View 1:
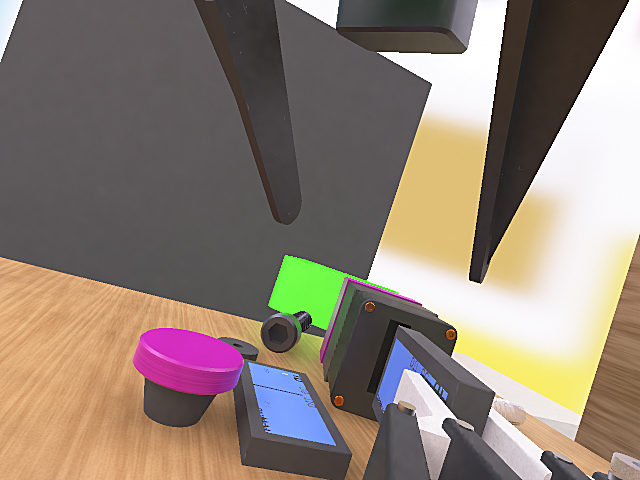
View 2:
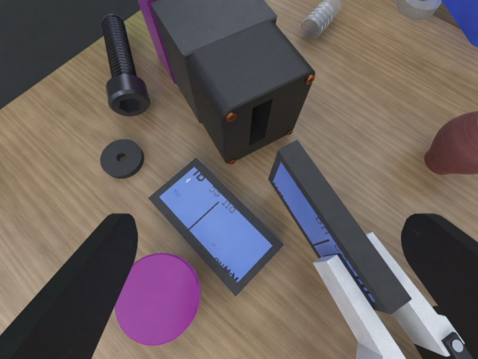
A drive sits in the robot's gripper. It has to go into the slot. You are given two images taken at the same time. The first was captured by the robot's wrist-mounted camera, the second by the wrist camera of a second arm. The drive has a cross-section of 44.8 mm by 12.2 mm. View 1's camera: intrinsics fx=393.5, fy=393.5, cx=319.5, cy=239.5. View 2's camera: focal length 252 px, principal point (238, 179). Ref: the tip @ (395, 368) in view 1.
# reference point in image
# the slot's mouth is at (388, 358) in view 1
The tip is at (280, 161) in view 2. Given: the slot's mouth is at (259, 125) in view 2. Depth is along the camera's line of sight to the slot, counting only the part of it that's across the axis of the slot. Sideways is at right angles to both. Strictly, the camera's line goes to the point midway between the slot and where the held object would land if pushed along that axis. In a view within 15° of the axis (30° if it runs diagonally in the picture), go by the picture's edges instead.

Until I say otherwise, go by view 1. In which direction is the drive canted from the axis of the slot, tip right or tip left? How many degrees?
0.0°
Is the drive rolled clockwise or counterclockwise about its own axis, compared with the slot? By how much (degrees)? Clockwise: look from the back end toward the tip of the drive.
0.0°
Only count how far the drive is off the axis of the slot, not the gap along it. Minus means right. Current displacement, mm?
2.0 mm
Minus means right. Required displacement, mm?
-2.0 mm
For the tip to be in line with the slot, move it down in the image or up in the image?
down
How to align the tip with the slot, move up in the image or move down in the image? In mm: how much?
down, 3.0 mm
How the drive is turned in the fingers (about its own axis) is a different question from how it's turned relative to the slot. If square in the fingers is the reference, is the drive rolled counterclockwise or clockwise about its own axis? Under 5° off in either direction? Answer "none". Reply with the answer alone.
none
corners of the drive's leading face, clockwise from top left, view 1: (398, 324), (419, 332), (393, 412), (371, 405)
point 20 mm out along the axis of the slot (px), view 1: (395, 368)
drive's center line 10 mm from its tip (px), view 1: (399, 374)
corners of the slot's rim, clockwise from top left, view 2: (252, 108), (273, 98), (264, 138), (248, 146)
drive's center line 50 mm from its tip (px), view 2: (329, 234)
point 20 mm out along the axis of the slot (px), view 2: (275, 149)
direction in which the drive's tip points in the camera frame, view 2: [-0.49, -0.82, 0.29]
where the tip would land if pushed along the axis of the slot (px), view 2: (255, 125)
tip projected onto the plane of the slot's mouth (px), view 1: (385, 353)
